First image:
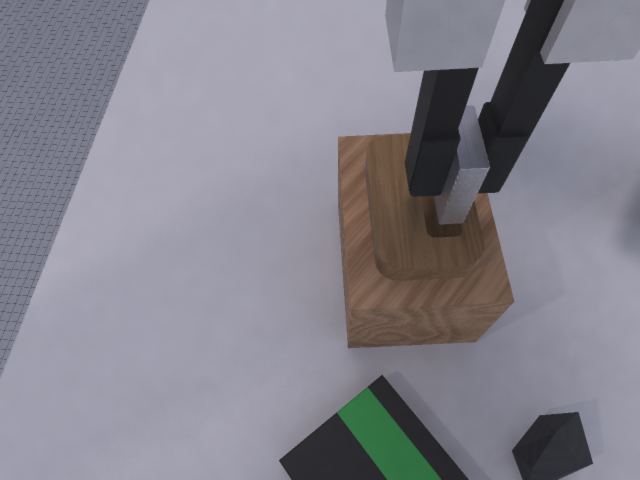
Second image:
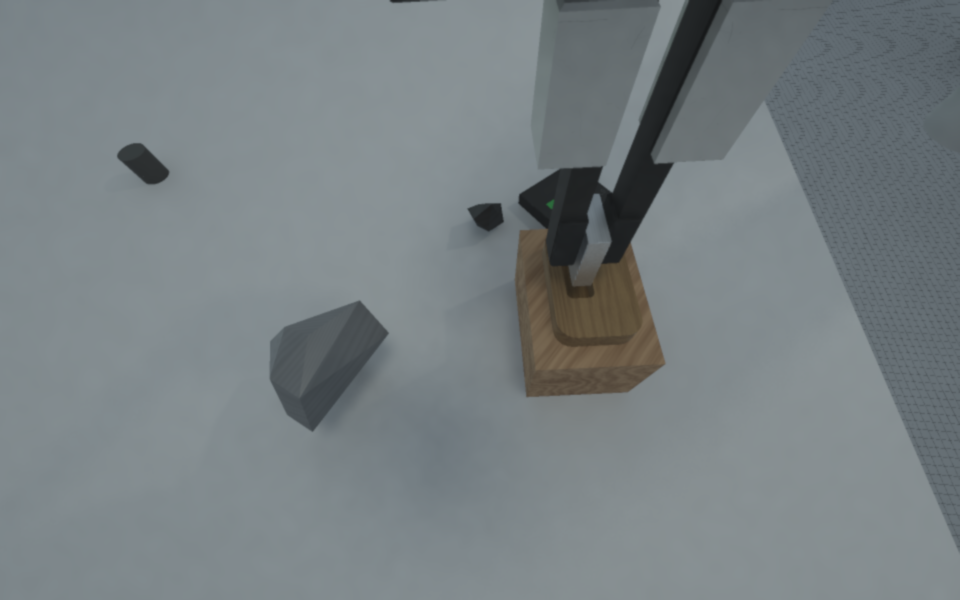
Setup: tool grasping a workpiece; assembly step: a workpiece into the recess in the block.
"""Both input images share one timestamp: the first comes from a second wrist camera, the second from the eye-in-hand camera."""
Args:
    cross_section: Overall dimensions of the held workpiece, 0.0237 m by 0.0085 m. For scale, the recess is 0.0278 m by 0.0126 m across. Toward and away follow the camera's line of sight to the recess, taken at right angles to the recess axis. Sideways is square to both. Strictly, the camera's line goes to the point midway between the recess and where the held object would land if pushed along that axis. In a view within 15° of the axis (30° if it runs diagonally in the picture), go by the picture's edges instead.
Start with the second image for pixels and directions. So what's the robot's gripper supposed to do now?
It's lined up and straight, so push it straight in.
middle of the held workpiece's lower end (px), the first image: [445, 194]
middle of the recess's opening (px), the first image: [439, 203]
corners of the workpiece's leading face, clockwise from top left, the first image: [428, 168], [451, 166], [463, 223], [438, 224]
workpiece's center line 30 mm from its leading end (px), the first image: [466, 138]
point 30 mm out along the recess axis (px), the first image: [458, 151]
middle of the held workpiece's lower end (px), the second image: [577, 263]
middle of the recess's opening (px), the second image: [576, 271]
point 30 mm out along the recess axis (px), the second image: [592, 231]
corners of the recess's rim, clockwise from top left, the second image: [558, 248], [584, 247], [595, 297], [567, 298]
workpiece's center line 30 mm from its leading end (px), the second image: [593, 219]
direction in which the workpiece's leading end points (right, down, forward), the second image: [0.03, 0.47, 0.88]
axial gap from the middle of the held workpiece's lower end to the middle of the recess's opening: 6 mm
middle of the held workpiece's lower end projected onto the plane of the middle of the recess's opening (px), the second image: [574, 271]
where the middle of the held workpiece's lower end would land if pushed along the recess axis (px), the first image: [441, 204]
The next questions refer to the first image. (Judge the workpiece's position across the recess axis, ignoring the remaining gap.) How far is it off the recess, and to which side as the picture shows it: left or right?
1 mm to the right
